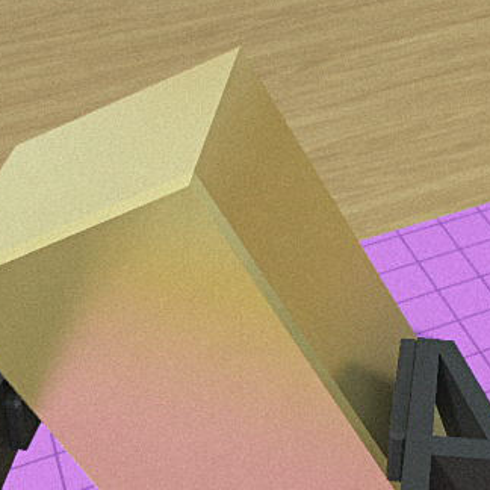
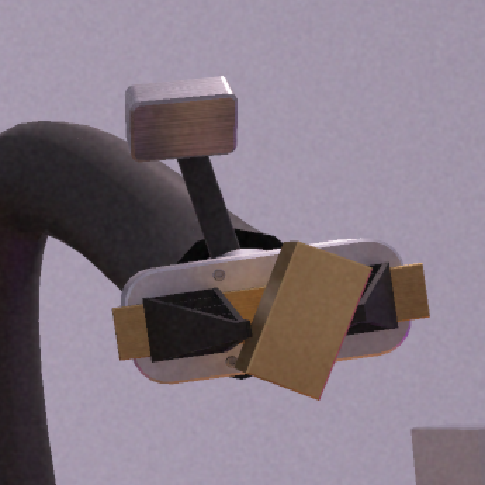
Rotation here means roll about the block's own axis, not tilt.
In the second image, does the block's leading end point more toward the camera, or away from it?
Toward

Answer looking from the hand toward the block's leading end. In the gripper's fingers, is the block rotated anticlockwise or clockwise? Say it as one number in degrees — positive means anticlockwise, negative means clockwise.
+29

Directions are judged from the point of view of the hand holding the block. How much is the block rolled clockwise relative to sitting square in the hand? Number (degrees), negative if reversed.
-29

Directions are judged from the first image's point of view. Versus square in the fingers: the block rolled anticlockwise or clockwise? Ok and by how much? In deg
Anticlockwise, 29°

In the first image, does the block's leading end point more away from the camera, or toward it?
Away
